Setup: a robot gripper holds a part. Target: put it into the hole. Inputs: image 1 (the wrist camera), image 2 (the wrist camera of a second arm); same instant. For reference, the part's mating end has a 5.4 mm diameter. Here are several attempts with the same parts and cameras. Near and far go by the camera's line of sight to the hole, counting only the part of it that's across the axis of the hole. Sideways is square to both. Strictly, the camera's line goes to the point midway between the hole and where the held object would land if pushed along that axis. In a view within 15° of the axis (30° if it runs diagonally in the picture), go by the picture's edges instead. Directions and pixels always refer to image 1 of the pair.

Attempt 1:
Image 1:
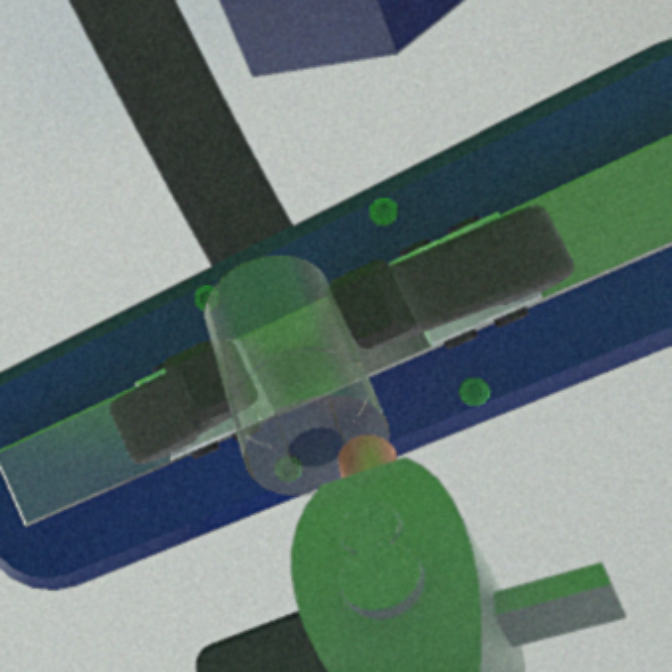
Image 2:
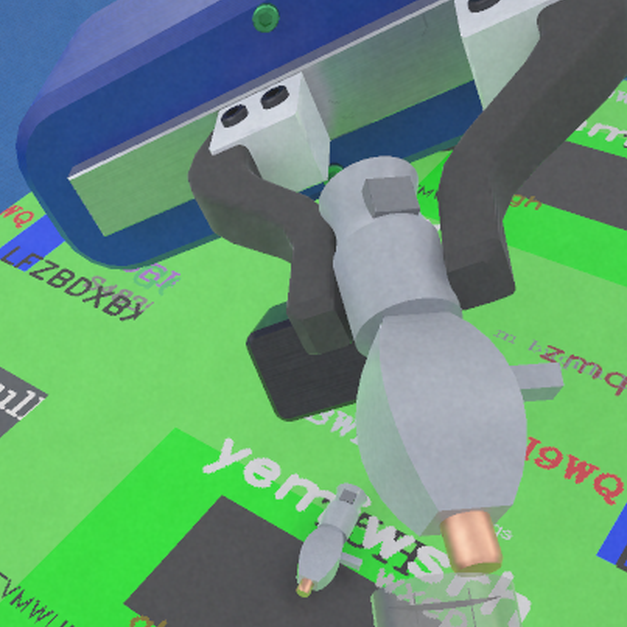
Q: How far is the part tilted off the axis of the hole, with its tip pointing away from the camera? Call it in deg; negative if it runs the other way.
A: 3
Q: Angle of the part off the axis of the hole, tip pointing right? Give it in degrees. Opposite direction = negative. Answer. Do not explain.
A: 5
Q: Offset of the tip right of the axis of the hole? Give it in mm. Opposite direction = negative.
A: 4.3

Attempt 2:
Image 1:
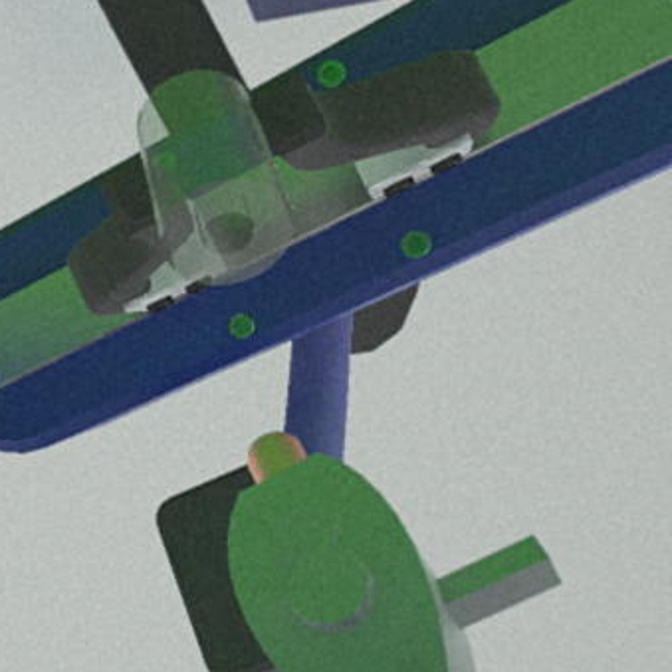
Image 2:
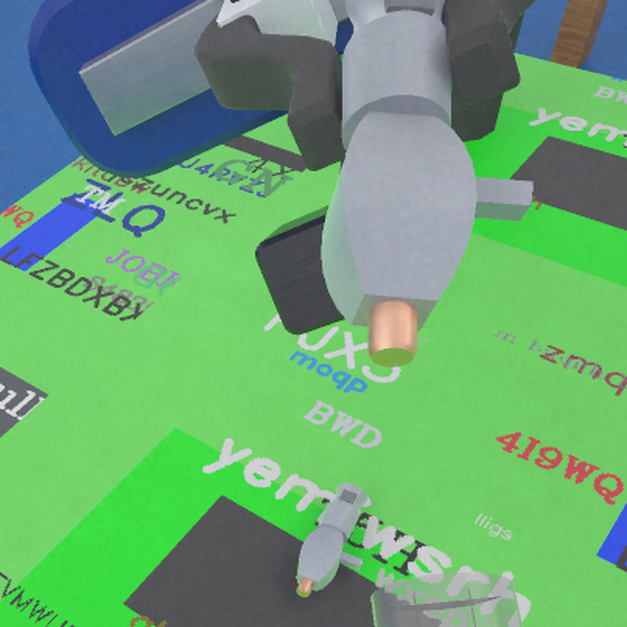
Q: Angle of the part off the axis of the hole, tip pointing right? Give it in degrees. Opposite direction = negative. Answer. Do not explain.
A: -8
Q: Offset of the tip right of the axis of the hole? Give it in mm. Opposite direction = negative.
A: -1.9

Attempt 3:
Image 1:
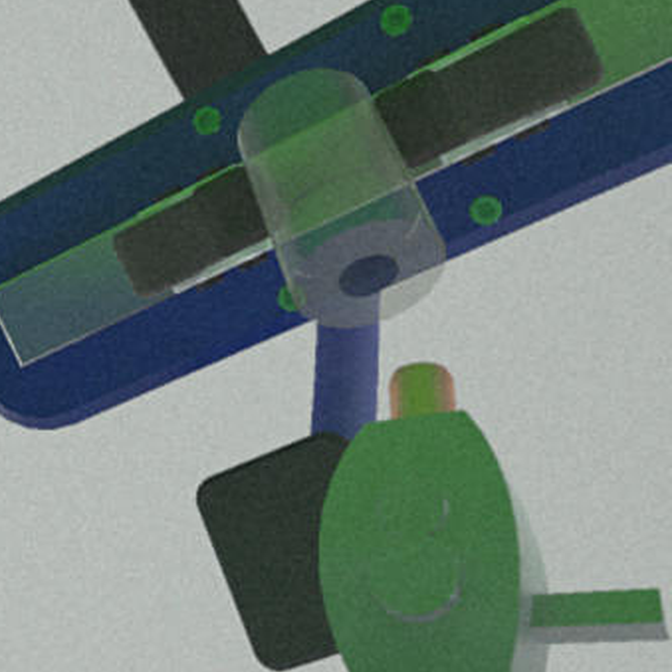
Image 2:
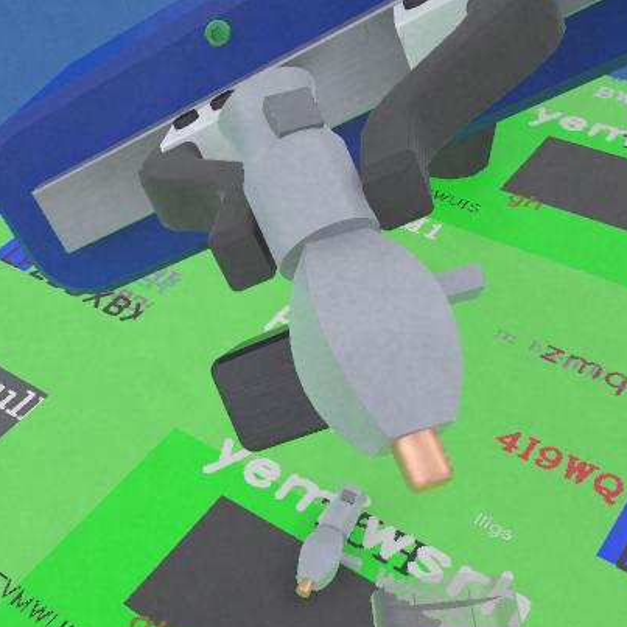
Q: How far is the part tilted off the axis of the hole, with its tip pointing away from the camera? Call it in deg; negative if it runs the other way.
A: -6
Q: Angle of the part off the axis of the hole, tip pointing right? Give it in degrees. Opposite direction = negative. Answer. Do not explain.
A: 16
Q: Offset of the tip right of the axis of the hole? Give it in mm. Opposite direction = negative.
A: 0.8
